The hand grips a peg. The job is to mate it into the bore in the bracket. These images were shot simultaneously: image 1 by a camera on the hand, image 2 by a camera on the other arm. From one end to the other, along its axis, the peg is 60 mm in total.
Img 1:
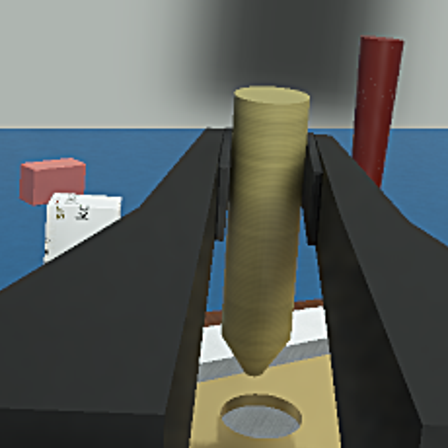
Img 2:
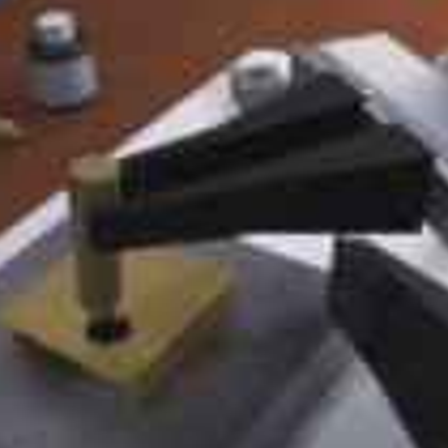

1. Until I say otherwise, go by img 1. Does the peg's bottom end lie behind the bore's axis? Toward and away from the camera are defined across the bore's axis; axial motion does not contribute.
yes
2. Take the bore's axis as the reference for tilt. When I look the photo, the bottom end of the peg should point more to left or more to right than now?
left
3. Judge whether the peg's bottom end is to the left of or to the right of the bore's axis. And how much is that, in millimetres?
left, 3 mm
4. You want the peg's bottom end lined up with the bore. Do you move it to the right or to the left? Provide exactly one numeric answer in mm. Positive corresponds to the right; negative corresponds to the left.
3
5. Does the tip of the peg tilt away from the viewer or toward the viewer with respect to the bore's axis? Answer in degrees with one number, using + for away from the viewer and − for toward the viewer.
4
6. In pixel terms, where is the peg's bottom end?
(253, 370)
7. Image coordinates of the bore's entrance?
(261, 415)
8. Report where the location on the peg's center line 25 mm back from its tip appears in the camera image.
(261, 261)
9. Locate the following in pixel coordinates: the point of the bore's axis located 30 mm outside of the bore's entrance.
(275, 279)
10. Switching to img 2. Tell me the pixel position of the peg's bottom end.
(99, 317)
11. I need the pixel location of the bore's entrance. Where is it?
(108, 328)
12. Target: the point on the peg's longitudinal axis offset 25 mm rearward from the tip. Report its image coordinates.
(97, 259)
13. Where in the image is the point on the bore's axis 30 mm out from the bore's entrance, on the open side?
(99, 260)
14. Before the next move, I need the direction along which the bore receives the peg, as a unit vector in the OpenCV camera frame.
[0.09, 0.84, 0.54]
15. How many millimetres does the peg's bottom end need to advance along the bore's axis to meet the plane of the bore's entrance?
8 mm
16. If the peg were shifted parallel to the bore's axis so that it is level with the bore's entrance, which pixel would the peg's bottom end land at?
(102, 335)
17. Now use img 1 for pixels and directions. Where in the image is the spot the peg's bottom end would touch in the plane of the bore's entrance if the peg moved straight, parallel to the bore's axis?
(250, 406)
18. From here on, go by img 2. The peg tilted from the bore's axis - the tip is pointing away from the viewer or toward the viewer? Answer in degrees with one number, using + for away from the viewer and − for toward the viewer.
1
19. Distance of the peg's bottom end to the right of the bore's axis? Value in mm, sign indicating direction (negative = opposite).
-2
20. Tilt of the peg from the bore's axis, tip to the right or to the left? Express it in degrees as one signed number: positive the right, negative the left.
-5
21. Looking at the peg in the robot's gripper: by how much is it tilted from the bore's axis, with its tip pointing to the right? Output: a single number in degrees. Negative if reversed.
-5
